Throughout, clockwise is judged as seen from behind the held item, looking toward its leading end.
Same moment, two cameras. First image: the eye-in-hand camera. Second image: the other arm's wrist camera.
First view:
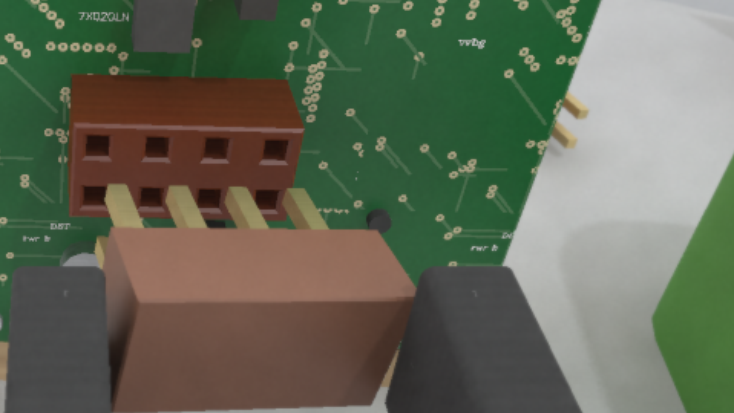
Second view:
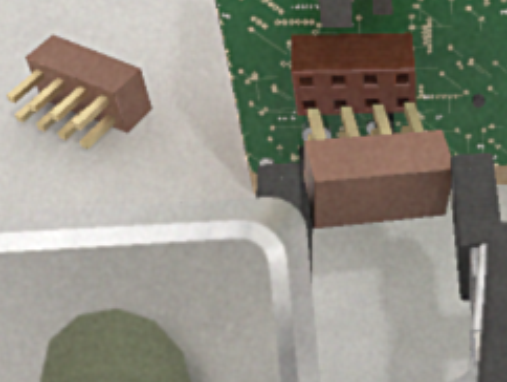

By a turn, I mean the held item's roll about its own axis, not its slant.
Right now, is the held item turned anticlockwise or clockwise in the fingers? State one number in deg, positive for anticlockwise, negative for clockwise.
-8
